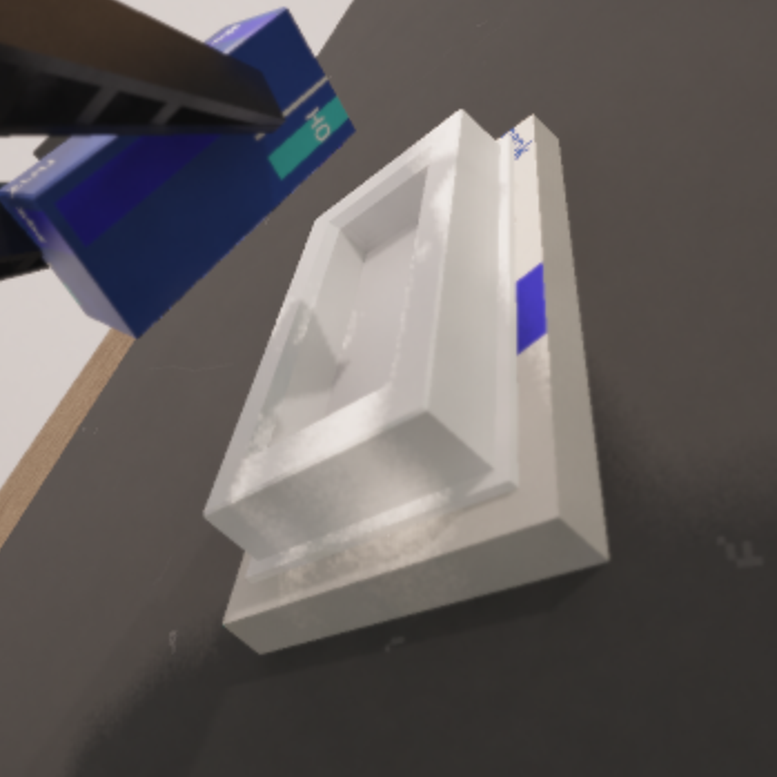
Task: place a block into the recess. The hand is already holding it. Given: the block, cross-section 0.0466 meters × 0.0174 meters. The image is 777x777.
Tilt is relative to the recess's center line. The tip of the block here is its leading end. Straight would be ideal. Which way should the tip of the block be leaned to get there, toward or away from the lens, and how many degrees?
Toward the lens, 12°

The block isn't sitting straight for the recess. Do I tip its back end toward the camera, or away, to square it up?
Away

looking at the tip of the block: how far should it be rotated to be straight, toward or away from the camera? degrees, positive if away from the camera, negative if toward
-12°

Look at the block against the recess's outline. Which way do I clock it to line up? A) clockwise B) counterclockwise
B

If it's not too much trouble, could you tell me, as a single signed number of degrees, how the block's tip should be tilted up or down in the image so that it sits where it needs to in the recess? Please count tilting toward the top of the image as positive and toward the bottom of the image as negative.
+15°

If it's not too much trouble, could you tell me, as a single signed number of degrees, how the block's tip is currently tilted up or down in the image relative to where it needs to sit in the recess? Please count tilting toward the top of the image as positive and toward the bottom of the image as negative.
-15°

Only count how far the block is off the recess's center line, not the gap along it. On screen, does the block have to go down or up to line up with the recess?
Up

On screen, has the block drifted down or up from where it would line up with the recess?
Down

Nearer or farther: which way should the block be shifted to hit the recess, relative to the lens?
Farther

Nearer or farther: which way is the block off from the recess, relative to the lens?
Nearer

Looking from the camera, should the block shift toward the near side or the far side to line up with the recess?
Far side

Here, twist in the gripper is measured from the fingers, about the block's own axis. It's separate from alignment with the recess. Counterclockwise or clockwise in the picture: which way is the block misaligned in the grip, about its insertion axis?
clockwise

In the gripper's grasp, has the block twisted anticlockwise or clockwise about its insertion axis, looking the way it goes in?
Clockwise

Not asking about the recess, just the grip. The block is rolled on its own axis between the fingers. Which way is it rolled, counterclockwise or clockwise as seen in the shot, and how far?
Clockwise, 30°
